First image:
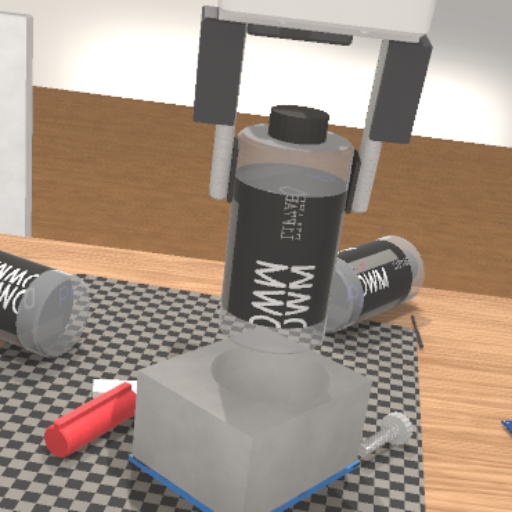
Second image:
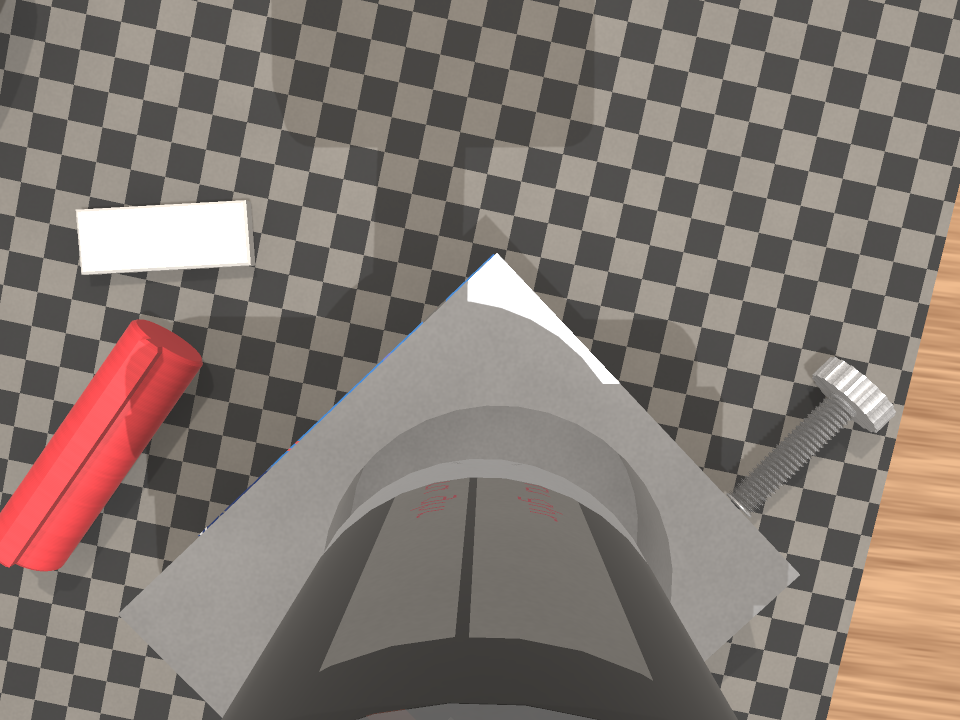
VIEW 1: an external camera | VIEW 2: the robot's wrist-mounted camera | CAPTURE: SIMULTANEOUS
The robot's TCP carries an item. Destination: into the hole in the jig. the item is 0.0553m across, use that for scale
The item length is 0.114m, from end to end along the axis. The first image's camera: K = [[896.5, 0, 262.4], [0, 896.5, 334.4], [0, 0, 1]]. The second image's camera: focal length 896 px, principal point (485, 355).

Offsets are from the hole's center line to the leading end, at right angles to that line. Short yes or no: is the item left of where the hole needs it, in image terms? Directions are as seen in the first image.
Yes
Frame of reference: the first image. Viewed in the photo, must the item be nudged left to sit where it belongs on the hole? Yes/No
No
